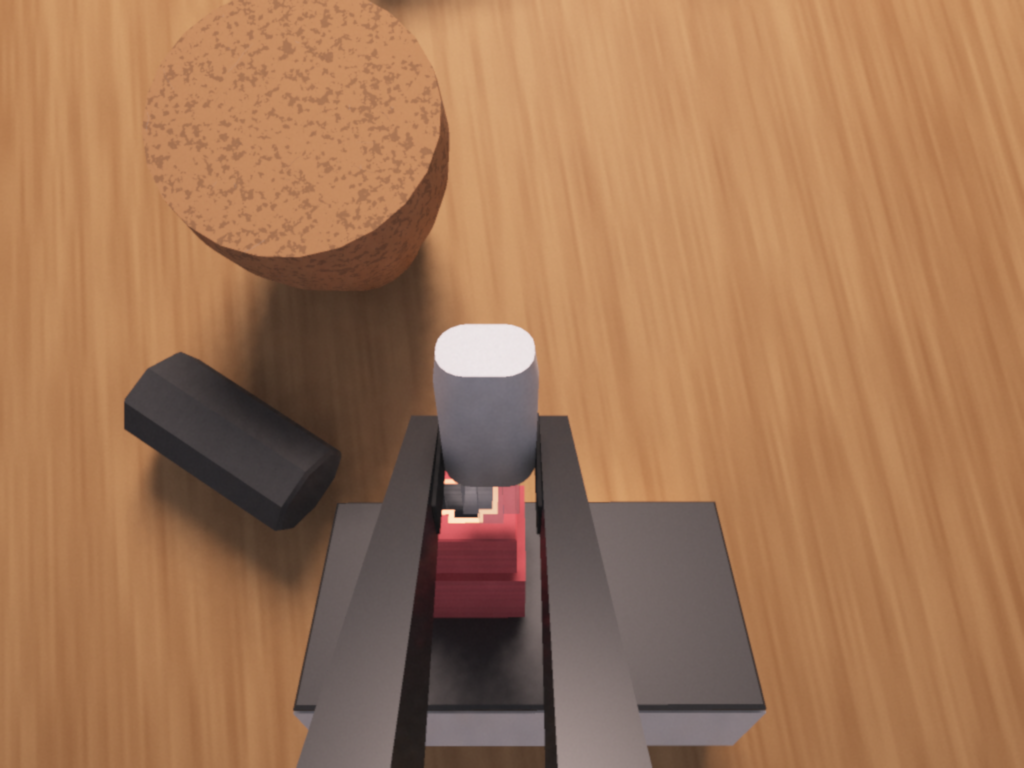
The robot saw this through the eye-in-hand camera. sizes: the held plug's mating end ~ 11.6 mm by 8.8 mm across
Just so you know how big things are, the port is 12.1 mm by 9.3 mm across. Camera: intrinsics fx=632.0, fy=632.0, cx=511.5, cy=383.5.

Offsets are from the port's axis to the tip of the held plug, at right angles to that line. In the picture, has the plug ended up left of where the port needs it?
No
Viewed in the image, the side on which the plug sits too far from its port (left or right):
Right
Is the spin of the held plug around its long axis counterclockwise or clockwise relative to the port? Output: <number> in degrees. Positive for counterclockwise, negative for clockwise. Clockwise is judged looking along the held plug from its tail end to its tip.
0.0
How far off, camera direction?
8.5 mm too close to the camera.
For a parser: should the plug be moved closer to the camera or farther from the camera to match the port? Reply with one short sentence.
It should be moved farther from the camera.
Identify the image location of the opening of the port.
(466, 496)
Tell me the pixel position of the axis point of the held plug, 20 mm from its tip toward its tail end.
(489, 444)
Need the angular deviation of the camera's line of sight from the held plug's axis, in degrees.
31.6
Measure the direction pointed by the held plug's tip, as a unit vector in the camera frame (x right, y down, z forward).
[0.00, 0.67, 0.74]
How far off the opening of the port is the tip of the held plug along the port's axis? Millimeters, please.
10.8 mm
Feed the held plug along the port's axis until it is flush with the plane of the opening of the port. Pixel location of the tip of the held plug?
(493, 526)
